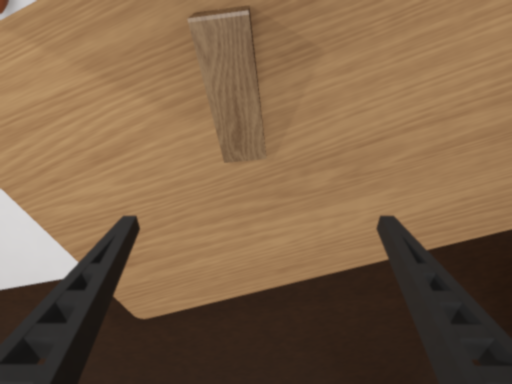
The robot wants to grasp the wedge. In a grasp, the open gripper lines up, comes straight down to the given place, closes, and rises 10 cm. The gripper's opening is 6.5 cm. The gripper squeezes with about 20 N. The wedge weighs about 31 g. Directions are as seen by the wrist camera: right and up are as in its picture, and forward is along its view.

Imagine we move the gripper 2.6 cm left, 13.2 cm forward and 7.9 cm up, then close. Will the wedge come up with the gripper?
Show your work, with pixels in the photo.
Open fingertips: [171, 88] and [267, 88]
Their height above the table: 0.7 cm
Way in: clear.
The fingers overlap it by 1.0 cm from their tips.
Width at the pads: 3.3 cm
Once gripped, the pads press on it head-on.
Weight: about 31 g
Center of mass: [231, 77], 0.7 cm horizontally from the middle of where it's gripped
The pads can hold that.
Answer: Yes
